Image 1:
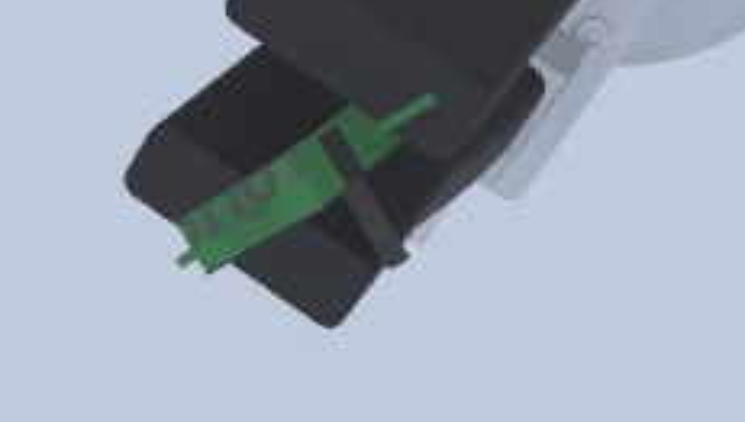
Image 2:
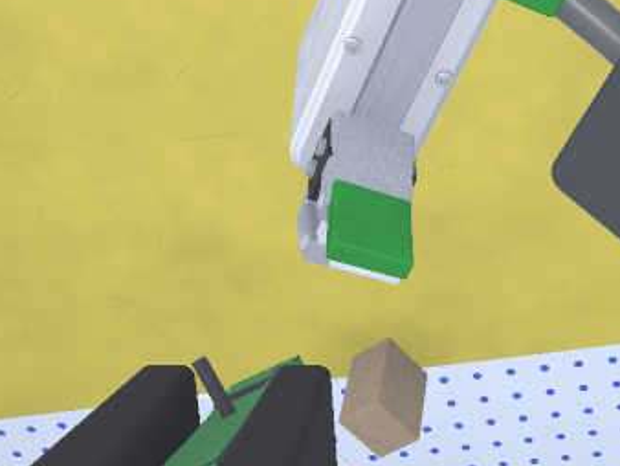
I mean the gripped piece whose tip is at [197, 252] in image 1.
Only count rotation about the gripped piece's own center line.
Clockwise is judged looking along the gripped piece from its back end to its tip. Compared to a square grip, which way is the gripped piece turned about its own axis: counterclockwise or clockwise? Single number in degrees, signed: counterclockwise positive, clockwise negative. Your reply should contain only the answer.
+24.8
